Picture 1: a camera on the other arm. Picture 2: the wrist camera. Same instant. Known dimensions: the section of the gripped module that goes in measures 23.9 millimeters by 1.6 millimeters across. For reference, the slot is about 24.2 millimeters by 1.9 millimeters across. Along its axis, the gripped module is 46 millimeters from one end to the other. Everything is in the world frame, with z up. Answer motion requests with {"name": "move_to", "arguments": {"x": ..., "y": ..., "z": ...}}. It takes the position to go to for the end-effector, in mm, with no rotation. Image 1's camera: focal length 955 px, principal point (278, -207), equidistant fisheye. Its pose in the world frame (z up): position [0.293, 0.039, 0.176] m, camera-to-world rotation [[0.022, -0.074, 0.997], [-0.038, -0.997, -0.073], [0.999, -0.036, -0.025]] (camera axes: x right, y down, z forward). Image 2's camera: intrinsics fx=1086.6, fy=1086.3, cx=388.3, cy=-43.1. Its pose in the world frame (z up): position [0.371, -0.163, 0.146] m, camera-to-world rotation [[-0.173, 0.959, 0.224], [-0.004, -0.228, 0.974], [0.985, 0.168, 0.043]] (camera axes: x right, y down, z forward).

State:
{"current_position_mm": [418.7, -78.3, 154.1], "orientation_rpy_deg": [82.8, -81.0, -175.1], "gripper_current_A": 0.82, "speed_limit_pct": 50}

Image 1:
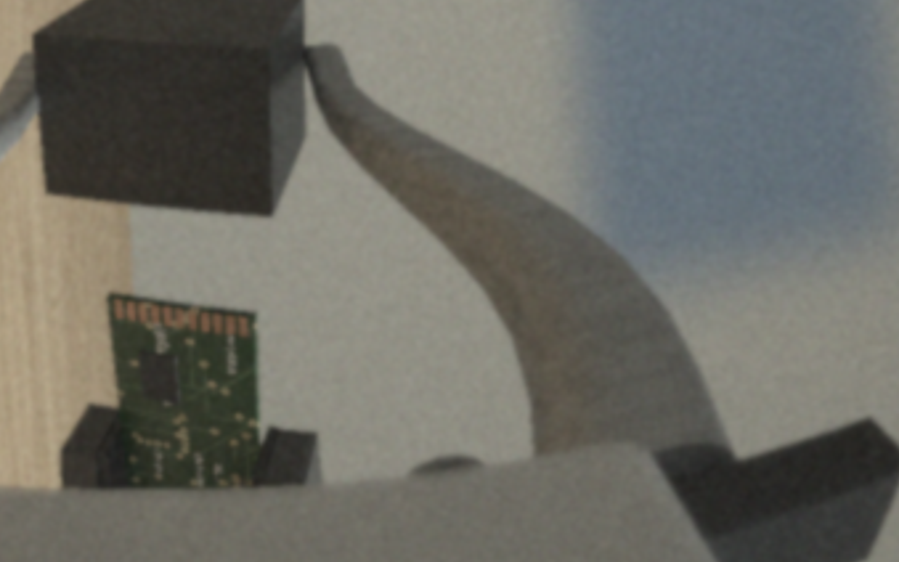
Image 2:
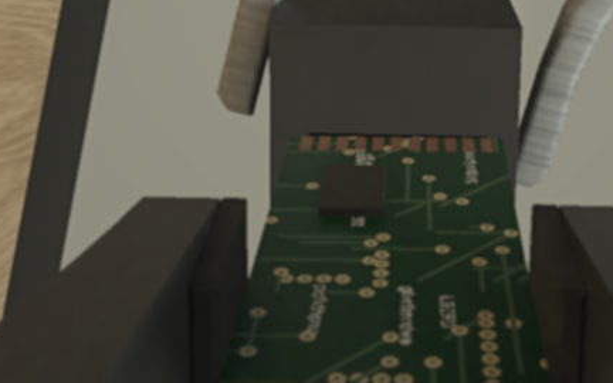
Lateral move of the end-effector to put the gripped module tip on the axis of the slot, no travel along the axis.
{"name": "move_to", "arguments": {"x": 426.3, "y": -78.6, "z": 155.4}}
